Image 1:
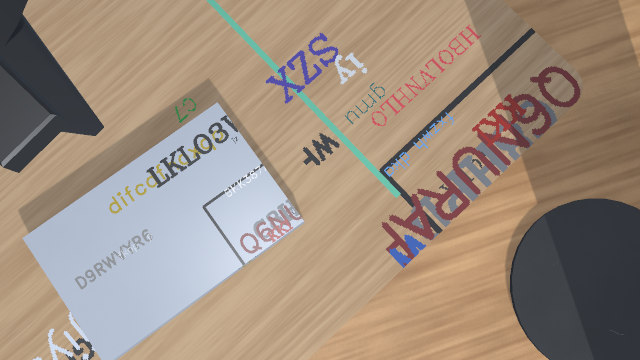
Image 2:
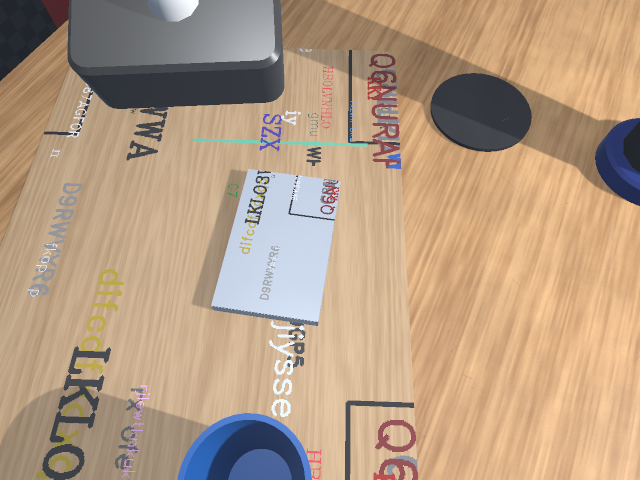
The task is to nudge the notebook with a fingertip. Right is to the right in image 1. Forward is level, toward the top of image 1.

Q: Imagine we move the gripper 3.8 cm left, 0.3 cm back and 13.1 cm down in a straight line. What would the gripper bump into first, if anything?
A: Nothing
